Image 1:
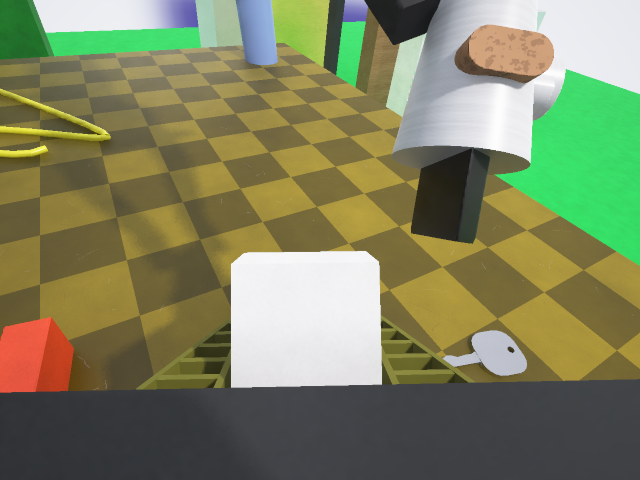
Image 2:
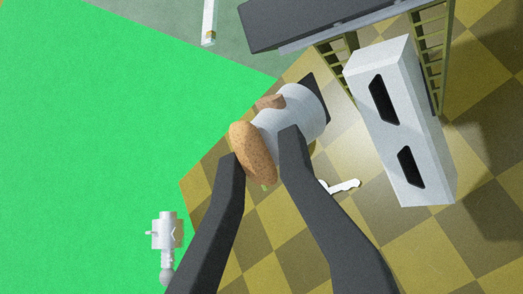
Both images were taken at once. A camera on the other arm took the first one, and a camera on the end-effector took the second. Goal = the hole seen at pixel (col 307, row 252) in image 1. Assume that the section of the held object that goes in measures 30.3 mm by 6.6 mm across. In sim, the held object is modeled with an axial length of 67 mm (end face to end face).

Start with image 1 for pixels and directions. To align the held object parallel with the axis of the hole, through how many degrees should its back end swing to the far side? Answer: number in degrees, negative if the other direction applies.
5
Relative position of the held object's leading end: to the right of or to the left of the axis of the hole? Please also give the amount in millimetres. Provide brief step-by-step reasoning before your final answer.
Tip at x=441, y=238, hole at x=307, y=252
Gap along the axis ≈ 2.8 mm
Pushed straight in, it lands at x=441, y=250
Its miss has a component of 134.1 px right
Scale that way ≈ 3.94 px/mm
Offset = 134.1 / 3.94 = 34.0 mm
Answer: right, 34.0 mm
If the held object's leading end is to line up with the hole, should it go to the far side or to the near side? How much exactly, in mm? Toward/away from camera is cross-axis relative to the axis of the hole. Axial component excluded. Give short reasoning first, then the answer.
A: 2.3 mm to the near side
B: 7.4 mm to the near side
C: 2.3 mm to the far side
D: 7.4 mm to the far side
Image 1: tip at x=441, y=238, hole at x=307, y=252
Image 2: tip at x=317, y=96, hole at x=382, y=101
Let g be the gap along the axis, d the offset away from image 1's camera, and s the offset to the right in image 1
s ≈ 34.1 mm
In image 1 it looks 2.9 mm out along the axis: 1.0 g - 0.01 d = 2.9
In image 2 it looks 8.2 mm out along the axis: 0.54 g + 0.76 d + 0.36 s = 8.2
Solving: g = 2.8 mm, d = -7.4 mm
Answer: D
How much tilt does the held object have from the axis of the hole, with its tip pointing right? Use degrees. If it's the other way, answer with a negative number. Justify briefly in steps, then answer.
Tip at x=441, y=238
50 mm back along its center line: x=479, y=25
If it were straight, that would be at x=434, y=36
The difference has a component of 40.4 px right
At about 4.43 px/mm, that's 40.4 / 4.43 = 9.1 mm
Its back end leans asin(9.1 / 50) = 10° that way, so its tip points left
Answer: -10
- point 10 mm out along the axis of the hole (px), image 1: x=306, y=216
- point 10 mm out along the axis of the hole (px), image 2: x=379, y=111
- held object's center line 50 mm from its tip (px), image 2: x=266, y=142
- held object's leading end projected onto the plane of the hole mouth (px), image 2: x=319, y=94
